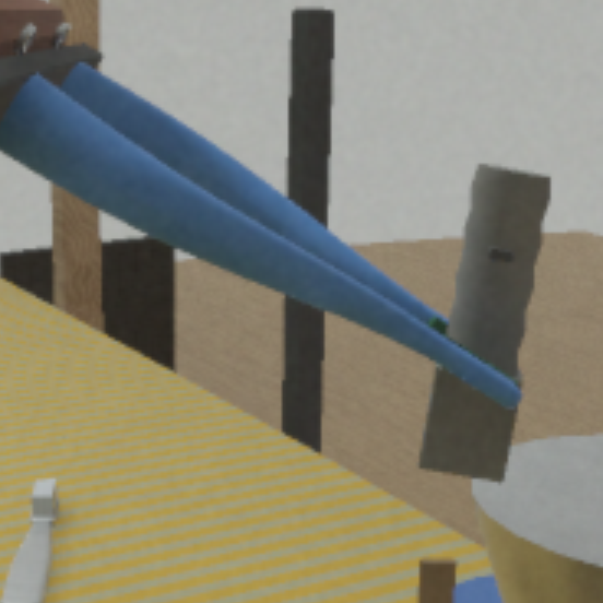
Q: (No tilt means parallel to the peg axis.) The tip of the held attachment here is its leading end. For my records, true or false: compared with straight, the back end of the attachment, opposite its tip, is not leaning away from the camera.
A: False

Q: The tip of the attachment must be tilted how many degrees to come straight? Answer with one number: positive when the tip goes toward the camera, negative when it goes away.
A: -2°

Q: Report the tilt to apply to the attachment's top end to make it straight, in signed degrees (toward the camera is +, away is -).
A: +2°

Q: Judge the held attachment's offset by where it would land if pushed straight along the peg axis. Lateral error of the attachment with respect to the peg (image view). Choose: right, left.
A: Right

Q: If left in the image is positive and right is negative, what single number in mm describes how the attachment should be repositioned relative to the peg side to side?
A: +2.9 mm

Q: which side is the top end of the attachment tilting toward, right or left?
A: right

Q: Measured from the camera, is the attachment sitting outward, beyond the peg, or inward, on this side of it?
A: Outward

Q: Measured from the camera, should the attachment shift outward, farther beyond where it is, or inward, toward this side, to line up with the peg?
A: Inward

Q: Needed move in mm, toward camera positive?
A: 10.1 mm
